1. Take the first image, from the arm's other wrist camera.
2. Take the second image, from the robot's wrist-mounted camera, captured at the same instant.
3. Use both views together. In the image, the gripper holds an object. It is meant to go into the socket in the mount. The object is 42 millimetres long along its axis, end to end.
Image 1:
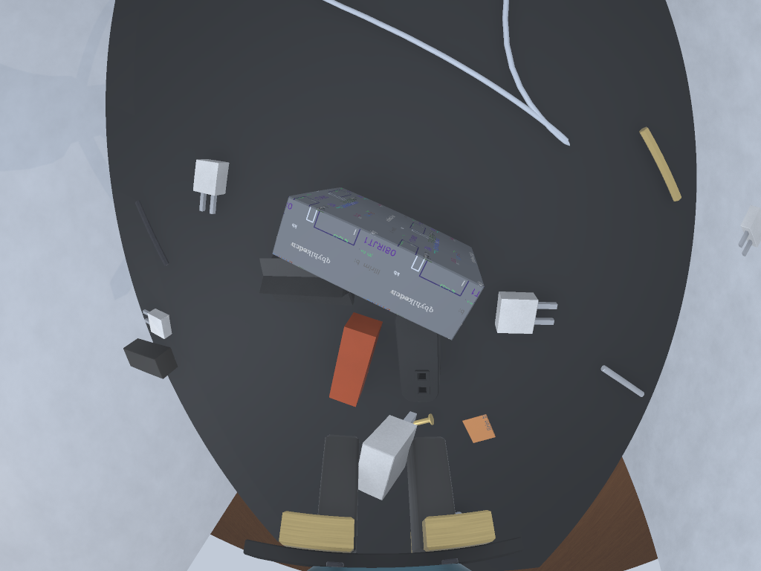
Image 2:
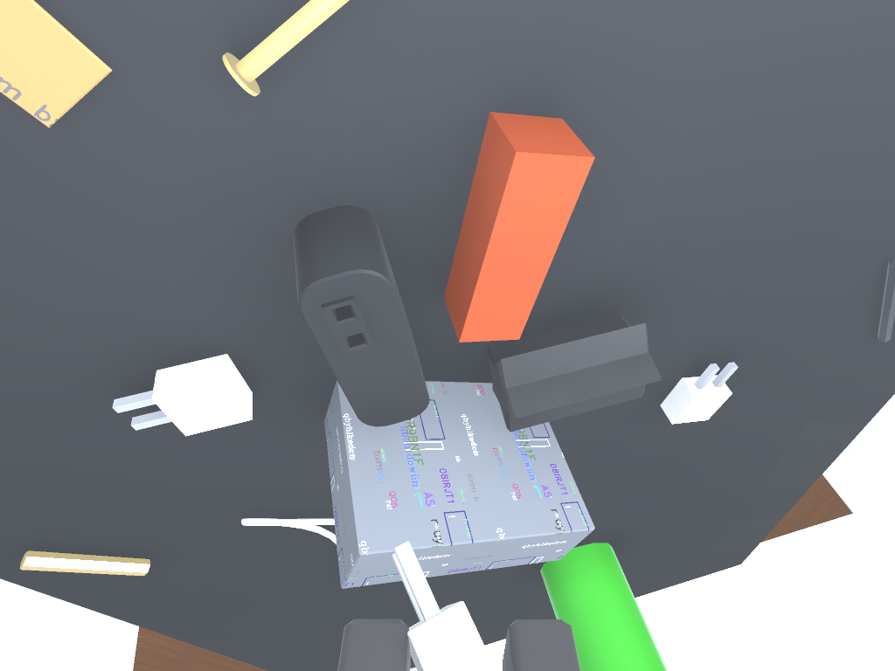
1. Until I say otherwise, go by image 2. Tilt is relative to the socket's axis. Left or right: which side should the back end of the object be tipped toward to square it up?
Left

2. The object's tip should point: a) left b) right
b

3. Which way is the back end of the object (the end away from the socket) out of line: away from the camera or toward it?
Away from the camera

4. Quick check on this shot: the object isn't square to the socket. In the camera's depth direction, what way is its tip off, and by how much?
Toward the camera, 14.8°

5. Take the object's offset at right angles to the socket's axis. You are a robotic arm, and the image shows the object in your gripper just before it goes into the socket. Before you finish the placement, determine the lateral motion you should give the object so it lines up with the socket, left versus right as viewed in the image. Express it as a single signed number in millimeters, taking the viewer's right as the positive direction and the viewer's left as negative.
-3.3 mm

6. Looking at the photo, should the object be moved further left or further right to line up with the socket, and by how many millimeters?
Further left, 3.3 mm

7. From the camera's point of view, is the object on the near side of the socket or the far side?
The far side.

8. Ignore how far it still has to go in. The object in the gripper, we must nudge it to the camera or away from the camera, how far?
To the camera, 18.9 mm.

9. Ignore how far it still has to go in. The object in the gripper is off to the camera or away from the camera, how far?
Away from the camera, 18.9 mm.
